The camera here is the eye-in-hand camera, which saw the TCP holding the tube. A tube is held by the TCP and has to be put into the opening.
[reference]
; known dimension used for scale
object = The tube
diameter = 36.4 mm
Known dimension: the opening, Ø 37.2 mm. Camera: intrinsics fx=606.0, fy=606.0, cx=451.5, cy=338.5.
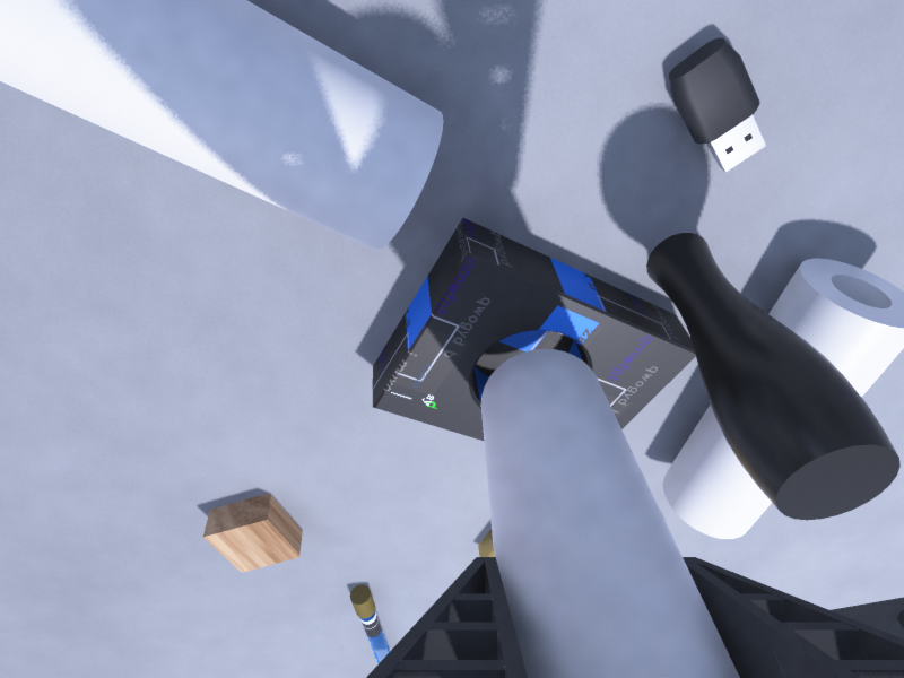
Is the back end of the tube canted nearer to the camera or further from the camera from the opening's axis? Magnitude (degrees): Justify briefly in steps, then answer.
If it were straight, the tube would be seen about 47° from end-on
It's seen about 31° from end-on
Its back end leans 47 - 31 = 16° nearer to the camera, so its tip points further from the camera
=> Nearer, 16 degrees
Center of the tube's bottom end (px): [541, 403]
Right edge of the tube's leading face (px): [600, 388]
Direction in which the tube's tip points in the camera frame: [0.00, -0.40, 0.92]
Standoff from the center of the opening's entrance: 11.2 mm
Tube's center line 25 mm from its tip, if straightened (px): [560, 470]
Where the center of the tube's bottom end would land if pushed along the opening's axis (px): [534, 378]
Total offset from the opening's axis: 1.1 mm
